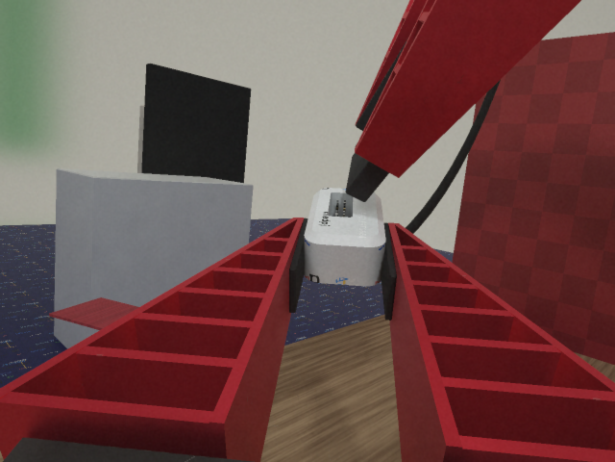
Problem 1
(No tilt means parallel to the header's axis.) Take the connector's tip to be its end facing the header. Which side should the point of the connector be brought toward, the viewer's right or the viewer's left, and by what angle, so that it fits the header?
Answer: The viewer's right, 27°
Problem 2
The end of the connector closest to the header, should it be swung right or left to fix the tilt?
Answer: It should be swung right.
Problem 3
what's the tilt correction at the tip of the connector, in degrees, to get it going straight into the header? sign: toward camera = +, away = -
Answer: +21°
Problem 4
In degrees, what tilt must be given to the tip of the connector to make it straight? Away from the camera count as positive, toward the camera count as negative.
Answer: -21°
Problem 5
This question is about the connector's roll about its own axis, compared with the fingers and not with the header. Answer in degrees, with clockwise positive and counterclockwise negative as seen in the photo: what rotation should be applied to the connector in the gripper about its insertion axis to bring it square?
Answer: +5°
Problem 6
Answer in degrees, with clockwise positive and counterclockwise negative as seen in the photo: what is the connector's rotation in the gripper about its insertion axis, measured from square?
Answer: -5°
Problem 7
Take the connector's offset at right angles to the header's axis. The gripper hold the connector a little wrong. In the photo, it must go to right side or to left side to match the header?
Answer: Left side
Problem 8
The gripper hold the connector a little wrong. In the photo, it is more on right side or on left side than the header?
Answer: Right side
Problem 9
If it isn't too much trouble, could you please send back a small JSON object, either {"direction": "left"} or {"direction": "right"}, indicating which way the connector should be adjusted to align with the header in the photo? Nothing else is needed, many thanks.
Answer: {"direction": "left"}
